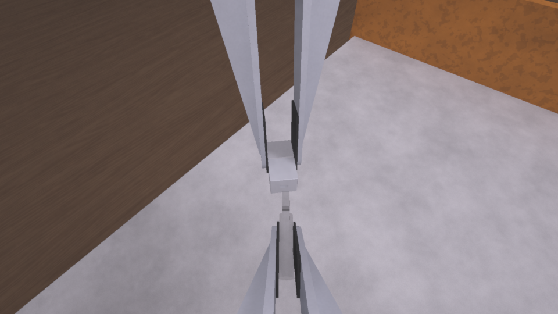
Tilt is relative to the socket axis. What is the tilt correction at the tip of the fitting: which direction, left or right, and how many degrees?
Left, 7.1°

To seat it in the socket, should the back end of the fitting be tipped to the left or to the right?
right
